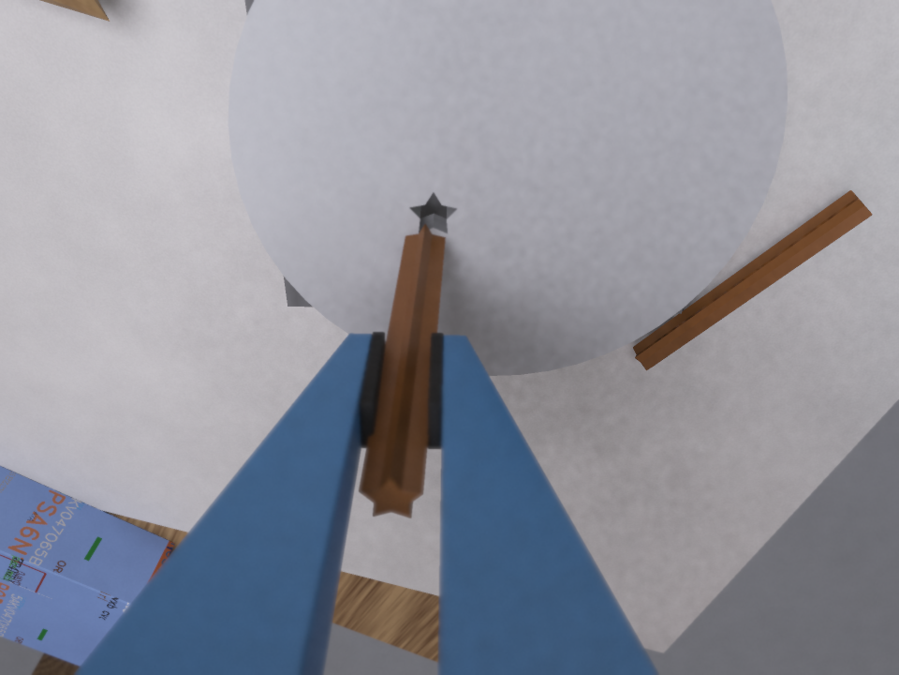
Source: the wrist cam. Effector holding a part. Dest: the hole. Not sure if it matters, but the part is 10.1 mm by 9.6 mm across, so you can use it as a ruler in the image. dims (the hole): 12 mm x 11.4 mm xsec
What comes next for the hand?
Tilt the part's rear end 2.0° right, pivoting on its tip. Shift the part 2 mm right and 7 mm closer to the camera. Then guide it straight in.

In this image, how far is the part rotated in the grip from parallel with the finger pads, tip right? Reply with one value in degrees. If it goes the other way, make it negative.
2.1
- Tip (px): (425, 241)
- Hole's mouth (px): (433, 215)
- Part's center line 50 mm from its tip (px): (408, 366)
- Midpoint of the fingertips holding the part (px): (408, 352)
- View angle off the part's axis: 29.2°

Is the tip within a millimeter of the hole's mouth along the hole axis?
Yes
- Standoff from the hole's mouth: 0 mm
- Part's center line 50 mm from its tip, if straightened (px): (418, 366)
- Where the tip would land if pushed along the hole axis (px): (425, 241)
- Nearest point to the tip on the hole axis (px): (433, 215)
